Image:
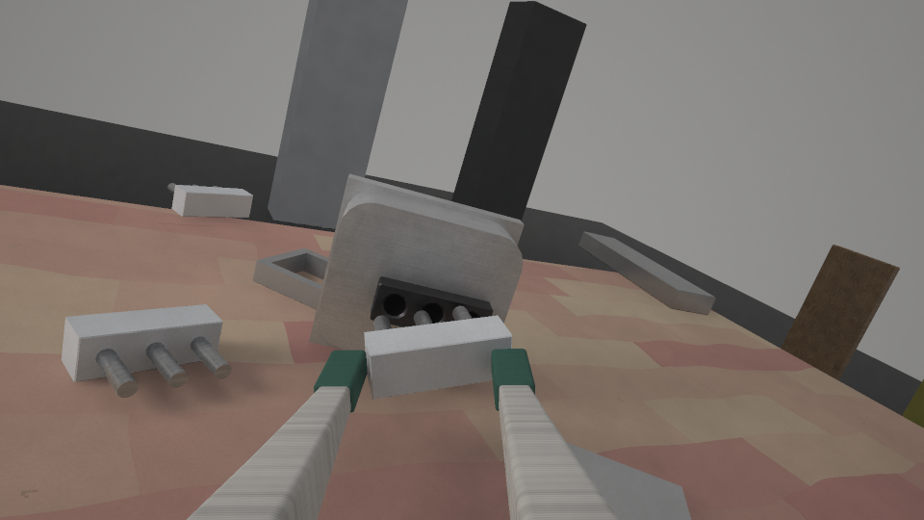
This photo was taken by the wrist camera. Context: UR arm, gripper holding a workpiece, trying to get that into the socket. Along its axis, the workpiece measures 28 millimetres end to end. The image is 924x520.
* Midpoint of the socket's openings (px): [432, 315]
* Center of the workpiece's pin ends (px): [421, 317]
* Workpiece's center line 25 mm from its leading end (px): [440, 360]
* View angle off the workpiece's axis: 29 degrees
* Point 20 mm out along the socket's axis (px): [436, 344]
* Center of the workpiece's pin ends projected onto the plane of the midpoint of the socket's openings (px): [420, 312]
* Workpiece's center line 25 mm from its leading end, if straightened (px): [425, 357]
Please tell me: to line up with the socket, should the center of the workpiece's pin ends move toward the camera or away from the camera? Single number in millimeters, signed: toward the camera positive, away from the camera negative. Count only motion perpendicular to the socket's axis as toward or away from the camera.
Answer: -1.4
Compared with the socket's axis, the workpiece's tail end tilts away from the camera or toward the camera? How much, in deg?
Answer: Away, 4 degrees
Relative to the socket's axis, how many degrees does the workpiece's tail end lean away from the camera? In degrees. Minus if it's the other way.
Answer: 4
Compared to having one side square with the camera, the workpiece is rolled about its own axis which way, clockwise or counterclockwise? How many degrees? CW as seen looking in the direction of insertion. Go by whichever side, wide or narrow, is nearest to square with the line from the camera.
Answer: Clockwise, 20 degrees
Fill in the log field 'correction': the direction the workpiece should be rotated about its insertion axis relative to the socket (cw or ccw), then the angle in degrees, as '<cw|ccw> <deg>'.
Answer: cw 17
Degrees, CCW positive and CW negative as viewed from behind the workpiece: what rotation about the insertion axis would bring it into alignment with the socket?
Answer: -17°
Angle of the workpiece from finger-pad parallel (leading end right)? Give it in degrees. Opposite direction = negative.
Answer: -15
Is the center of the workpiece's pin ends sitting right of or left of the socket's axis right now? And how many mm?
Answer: Left, 3.5 mm
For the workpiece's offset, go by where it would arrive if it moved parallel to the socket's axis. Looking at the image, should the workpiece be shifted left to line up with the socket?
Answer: No
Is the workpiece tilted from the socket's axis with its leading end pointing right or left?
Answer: Left
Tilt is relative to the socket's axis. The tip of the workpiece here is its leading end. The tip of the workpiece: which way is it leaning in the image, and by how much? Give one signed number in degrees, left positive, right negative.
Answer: 9°
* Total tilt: 10 degrees
